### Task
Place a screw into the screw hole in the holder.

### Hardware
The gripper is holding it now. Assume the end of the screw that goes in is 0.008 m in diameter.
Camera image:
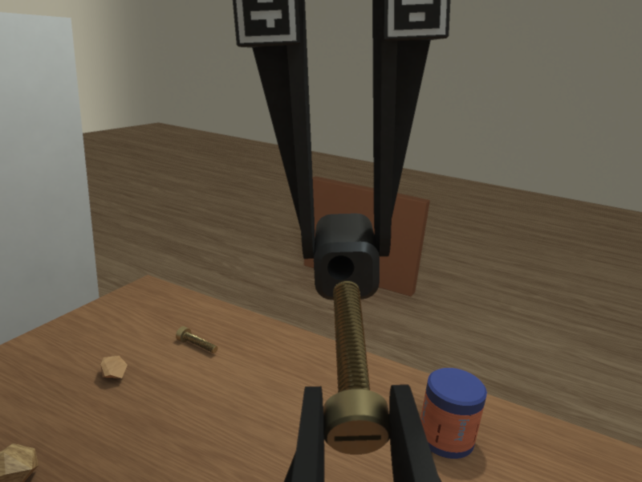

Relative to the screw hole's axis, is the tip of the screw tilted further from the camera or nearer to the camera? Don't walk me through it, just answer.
Nearer
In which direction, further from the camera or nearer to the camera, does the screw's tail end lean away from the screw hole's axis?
Further
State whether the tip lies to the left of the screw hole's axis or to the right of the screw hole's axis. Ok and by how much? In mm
Right, 1.2 mm
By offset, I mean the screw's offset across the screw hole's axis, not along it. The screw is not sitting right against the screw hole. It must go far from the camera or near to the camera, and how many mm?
Near to the camera, by 2.2 mm.
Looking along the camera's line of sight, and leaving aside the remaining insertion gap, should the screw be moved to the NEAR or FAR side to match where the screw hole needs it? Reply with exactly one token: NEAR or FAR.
NEAR
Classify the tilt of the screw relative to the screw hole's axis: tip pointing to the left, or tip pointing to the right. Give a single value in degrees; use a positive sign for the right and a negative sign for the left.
-0.4
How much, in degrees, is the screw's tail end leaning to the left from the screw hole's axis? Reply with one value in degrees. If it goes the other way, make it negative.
-0.4
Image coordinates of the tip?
(346, 290)
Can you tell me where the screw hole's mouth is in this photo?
(340, 267)
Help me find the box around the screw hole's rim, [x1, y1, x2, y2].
[327, 255, 354, 279]
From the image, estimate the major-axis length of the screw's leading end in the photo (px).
26 px
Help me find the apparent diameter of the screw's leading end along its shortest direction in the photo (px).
19 px
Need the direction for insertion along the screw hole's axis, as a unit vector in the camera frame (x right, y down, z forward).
[0.01, -0.36, 0.93]
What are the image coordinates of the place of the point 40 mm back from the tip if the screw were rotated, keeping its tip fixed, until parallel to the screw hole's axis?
(352, 371)
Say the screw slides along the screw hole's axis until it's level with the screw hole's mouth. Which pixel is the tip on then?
(345, 273)
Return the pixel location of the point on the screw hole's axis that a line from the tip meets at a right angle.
(341, 283)
